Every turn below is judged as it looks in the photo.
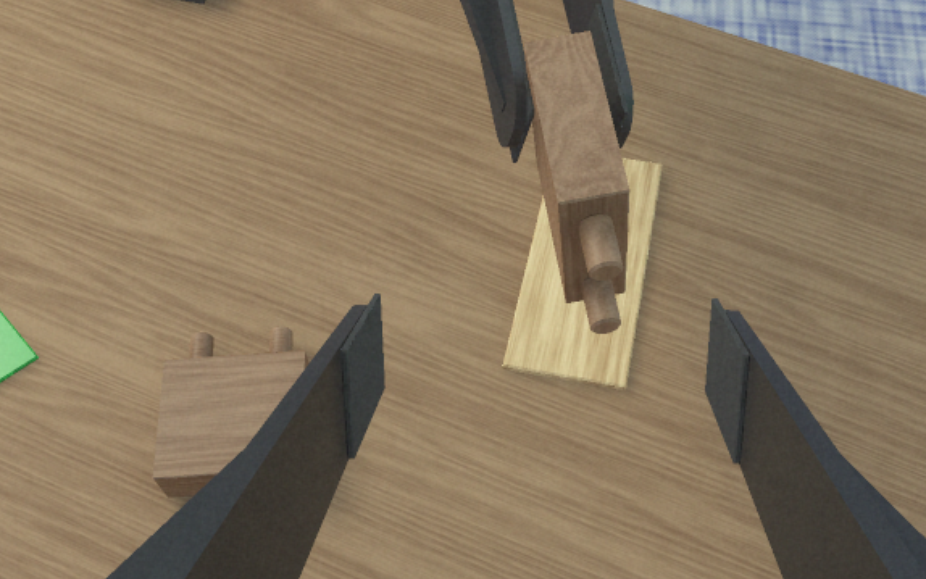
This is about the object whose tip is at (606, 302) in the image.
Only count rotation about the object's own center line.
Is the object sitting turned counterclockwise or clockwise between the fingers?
counterclockwise
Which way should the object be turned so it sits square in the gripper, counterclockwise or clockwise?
clockwise
